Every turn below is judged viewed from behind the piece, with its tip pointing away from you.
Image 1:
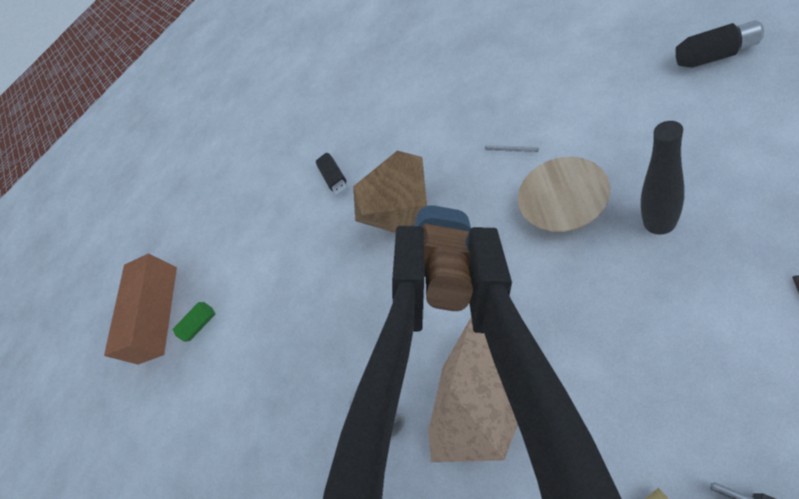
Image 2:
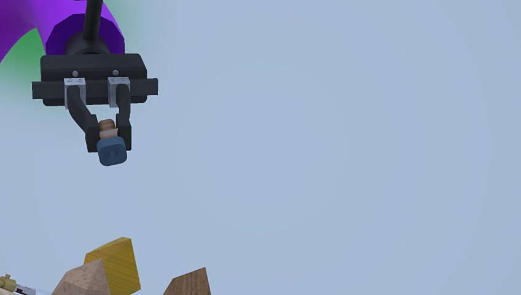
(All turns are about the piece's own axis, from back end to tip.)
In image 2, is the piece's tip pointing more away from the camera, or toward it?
Toward
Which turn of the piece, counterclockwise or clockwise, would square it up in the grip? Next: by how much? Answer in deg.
10° counterclockwise
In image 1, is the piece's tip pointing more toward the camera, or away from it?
Away
